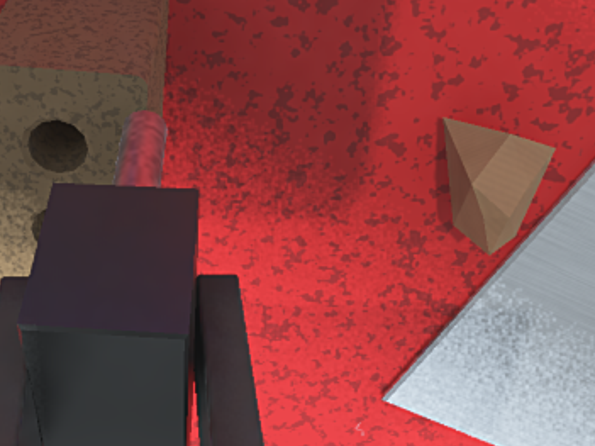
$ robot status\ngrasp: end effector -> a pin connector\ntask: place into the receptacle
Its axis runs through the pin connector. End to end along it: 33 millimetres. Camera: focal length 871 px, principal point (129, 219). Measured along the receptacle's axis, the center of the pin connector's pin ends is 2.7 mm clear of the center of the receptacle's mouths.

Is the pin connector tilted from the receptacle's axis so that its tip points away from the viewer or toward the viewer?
toward

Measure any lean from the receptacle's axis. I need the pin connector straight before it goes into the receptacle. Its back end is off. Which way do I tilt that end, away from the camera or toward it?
Toward the camera.

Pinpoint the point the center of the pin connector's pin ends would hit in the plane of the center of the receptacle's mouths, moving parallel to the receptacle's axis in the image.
(148, 158)

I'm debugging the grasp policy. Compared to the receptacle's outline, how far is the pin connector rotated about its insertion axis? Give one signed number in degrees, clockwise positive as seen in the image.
-3.0°

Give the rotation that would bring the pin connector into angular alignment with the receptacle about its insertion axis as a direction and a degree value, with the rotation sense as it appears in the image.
clockwise 3.0 deg

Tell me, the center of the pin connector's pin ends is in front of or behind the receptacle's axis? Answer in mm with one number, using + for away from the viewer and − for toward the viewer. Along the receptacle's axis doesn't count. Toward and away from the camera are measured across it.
-7.9

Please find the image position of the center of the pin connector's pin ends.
(146, 170)

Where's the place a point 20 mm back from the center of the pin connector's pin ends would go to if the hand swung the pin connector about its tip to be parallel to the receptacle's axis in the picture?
(125, 283)

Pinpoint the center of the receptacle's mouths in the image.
(57, 193)

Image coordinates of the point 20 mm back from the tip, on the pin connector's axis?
(127, 308)

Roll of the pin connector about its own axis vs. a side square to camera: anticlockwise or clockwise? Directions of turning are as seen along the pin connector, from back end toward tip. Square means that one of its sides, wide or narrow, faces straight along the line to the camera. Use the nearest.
anticlockwise

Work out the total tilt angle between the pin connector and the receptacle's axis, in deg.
9.2

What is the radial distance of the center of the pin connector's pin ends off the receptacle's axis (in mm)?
12.2
